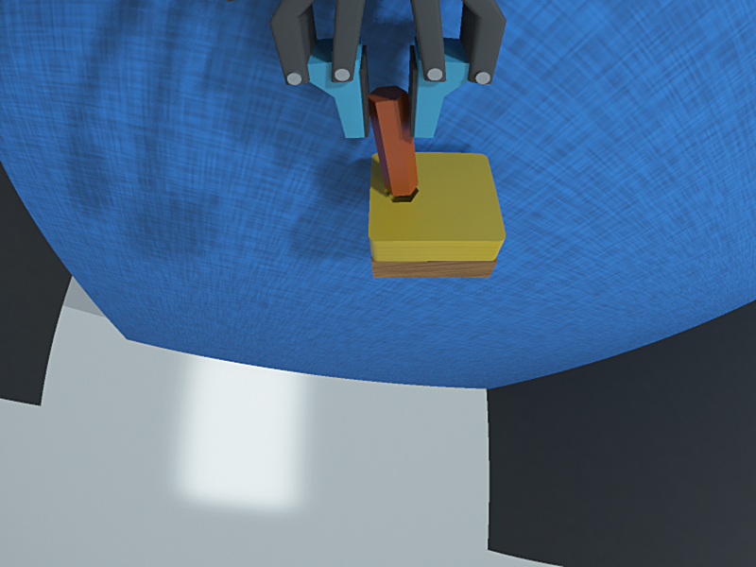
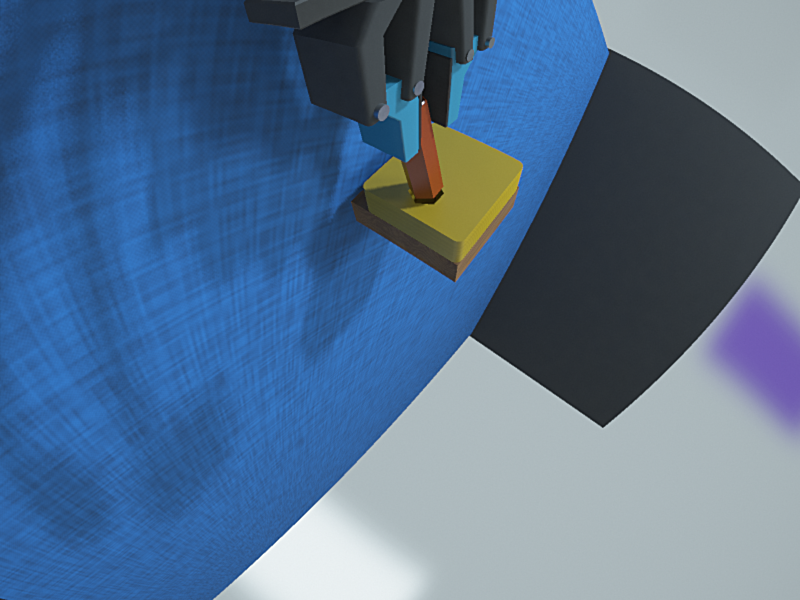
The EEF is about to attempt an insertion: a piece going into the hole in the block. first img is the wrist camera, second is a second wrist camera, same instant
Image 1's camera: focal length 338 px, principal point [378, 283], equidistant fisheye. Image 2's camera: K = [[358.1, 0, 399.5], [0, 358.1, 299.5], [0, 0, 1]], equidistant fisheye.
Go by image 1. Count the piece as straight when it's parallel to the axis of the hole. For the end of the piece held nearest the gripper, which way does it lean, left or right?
left
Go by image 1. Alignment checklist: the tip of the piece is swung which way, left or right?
right
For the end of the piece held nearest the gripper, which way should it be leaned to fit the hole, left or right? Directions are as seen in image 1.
right
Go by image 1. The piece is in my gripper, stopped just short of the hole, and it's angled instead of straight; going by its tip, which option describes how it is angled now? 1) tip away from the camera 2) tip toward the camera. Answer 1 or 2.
2
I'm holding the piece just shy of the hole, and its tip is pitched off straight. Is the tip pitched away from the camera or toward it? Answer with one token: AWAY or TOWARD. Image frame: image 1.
TOWARD
